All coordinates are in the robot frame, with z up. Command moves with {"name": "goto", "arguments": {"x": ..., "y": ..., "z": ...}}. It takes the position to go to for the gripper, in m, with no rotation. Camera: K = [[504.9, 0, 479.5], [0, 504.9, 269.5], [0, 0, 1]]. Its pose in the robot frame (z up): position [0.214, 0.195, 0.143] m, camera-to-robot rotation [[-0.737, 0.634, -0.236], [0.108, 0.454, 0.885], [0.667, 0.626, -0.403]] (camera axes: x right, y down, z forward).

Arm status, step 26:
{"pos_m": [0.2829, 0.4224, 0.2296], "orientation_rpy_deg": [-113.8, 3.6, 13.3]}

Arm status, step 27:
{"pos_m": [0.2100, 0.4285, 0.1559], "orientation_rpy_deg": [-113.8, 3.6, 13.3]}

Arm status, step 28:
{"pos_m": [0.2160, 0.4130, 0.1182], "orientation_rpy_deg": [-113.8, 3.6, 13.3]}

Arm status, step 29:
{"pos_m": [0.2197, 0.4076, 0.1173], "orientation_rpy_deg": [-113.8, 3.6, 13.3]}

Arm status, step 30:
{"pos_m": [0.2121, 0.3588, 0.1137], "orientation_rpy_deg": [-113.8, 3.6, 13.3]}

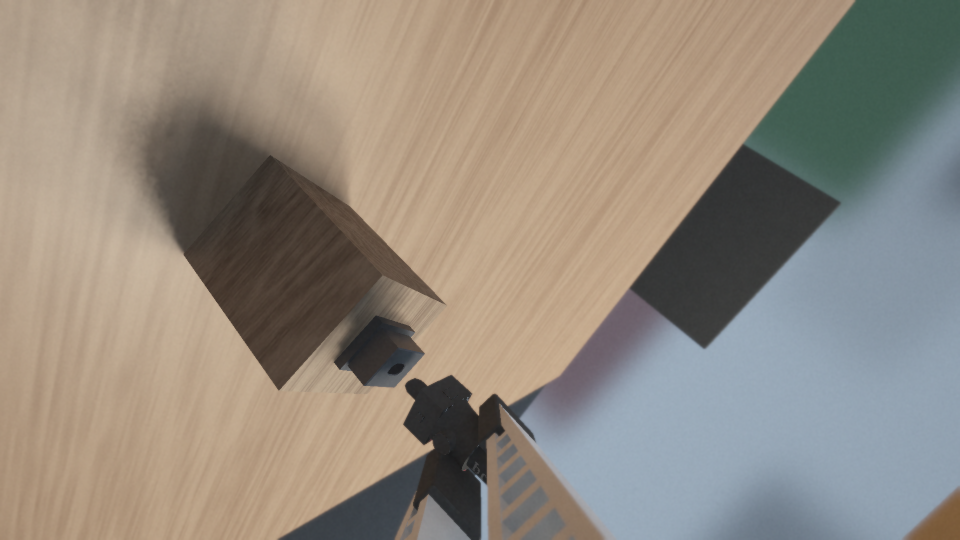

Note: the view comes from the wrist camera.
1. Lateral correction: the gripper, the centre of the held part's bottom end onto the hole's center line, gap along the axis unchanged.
{"name": "goto", "arguments": {"x": 0.2128, "y": 0.3565, "z": 0.1137}}

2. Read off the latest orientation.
[-113.8, 3.6, 13.3]

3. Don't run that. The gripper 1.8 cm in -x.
{"name": "goto", "arguments": {"x": 0.1941, "y": 0.3588, "z": 0.1137}}
